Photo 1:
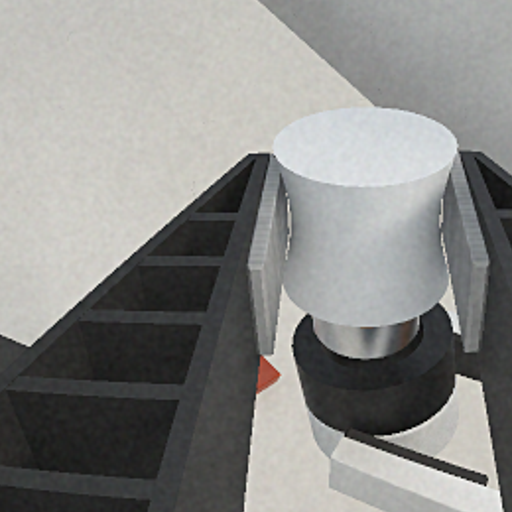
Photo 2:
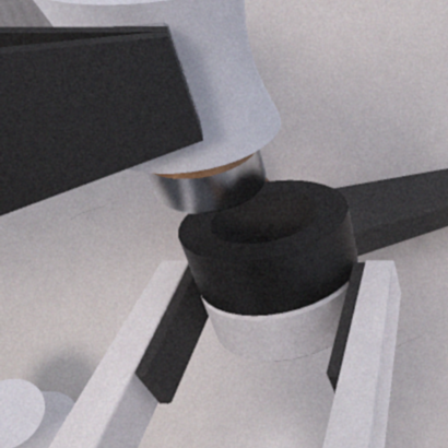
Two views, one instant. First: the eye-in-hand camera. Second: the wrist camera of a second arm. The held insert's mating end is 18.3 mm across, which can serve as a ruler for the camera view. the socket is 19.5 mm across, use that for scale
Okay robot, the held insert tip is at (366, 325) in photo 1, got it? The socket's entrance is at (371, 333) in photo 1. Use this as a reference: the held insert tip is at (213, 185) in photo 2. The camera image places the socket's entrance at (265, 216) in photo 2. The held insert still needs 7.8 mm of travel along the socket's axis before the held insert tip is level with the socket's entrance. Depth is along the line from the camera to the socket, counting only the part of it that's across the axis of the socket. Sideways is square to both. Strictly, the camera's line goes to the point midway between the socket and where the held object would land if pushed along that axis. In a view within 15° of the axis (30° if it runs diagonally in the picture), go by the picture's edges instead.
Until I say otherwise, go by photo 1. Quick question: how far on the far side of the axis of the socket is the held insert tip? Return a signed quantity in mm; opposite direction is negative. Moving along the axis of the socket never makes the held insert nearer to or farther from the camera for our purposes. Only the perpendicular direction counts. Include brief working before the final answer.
Photo 1: tip at (366, 325), socket at (371, 333)
Photo 2: tip at (213, 185), socket at (265, 216)
Let g be the gap along the axis, d the offset away from photo 1's camera, and s the offset to the right in photo 1
s ≈ -0.8 mm
In photo 1 it looks 1.5 mm out along the axis: 0.77 g + 0.64 d = 1.5
In photo 2 it looks -7.0 mm across the axis (right is positive): 1.0 d + 0.05 s = -7.0
Solving: g = 7.7 mm, d = -7.0 mm
Final answer: -7.0
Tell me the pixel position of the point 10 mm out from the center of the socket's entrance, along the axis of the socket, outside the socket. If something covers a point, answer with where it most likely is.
(365, 291)
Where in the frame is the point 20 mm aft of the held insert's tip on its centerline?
(365, 227)
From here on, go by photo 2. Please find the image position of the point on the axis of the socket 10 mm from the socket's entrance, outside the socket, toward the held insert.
(251, 167)
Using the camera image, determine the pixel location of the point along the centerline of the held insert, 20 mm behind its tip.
(175, 75)
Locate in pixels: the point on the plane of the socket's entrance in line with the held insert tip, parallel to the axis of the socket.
(225, 223)
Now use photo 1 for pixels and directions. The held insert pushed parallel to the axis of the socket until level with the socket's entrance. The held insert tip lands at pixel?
(371, 358)
